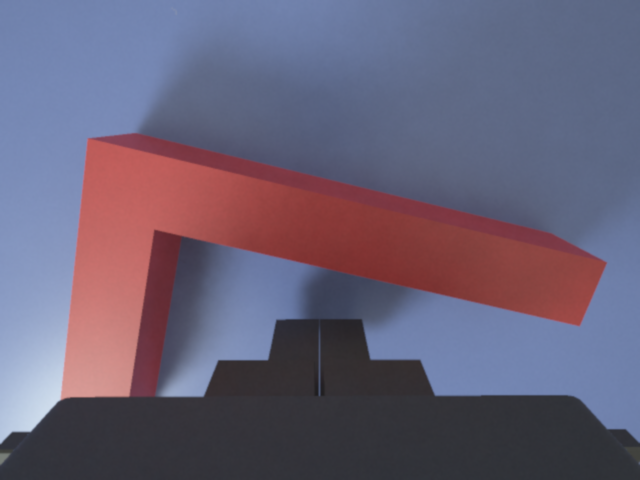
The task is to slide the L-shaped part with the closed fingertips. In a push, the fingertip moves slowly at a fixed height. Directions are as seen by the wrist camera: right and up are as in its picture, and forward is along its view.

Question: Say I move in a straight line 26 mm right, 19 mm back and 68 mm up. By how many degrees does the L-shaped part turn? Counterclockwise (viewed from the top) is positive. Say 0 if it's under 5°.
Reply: 24

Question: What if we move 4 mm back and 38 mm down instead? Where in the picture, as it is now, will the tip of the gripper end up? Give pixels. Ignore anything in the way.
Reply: [319, 461]
